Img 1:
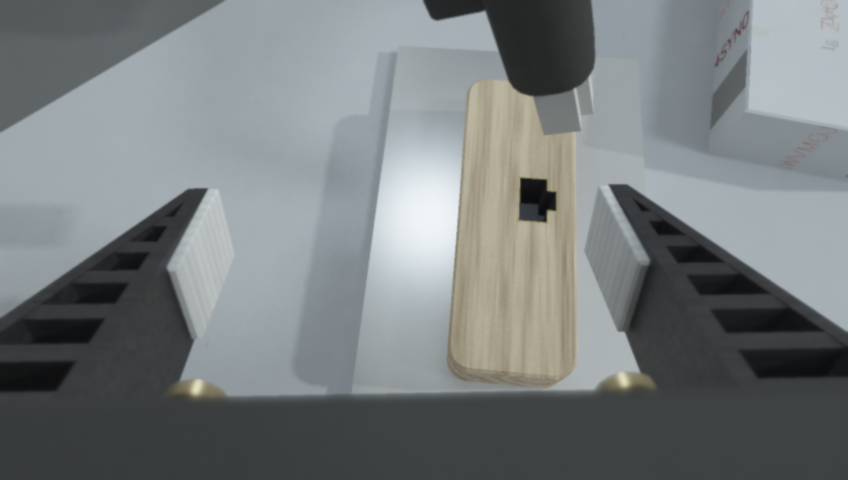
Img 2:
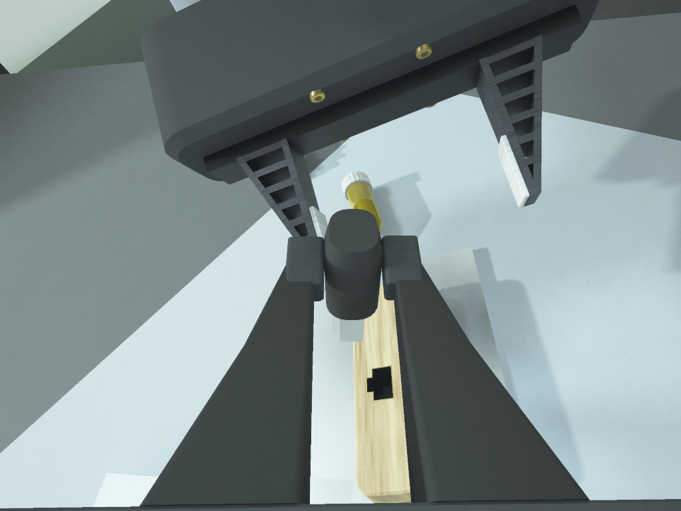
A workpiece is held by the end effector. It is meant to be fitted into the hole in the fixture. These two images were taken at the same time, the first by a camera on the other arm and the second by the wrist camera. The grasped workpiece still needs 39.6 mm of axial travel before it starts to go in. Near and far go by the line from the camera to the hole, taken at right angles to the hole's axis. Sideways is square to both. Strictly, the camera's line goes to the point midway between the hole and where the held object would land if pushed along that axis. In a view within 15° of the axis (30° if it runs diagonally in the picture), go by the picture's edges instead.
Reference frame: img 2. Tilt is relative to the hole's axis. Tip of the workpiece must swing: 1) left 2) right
2

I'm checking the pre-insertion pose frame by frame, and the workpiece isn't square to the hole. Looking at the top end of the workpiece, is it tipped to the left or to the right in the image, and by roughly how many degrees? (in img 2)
To the right, about 17°

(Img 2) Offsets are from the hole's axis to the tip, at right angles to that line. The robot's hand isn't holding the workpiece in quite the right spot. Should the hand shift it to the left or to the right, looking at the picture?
It should shift it to the left.

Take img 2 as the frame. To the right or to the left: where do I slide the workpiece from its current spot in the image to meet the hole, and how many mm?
To the left, 1 mm
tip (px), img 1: (562, 107)
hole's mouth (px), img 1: (533, 199)
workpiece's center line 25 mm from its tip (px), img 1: (541, 8)
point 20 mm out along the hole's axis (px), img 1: (547, 159)
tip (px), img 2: (350, 324)
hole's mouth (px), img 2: (382, 383)
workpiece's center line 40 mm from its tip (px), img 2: (353, 230)
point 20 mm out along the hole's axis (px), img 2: (366, 357)
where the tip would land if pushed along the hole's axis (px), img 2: (384, 382)
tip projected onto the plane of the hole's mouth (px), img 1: (529, 200)
